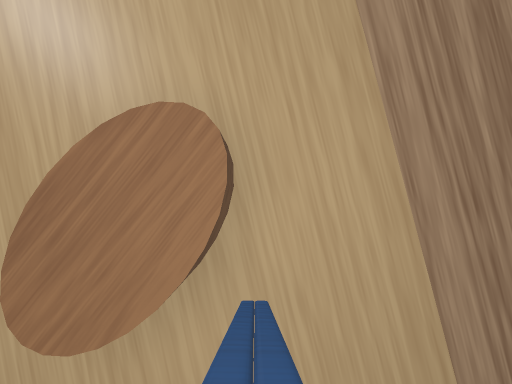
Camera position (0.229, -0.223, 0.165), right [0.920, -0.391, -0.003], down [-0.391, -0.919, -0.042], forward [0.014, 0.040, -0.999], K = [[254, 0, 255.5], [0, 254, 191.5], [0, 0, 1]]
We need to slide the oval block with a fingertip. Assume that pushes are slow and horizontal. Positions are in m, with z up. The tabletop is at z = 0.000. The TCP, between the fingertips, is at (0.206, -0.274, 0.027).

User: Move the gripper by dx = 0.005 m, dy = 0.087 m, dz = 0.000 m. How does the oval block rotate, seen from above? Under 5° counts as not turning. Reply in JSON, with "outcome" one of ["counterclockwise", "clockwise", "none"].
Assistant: {"outcome": "counterclockwise"}

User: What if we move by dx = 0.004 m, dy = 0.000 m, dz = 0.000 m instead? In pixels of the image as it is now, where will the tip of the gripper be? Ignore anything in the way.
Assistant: (260, 305)
